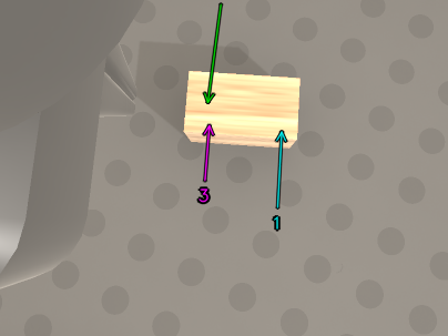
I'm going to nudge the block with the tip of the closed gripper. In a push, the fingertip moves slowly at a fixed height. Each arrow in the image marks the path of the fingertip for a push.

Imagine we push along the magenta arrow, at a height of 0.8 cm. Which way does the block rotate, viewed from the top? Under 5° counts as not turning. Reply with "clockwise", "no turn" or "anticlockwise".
clockwise
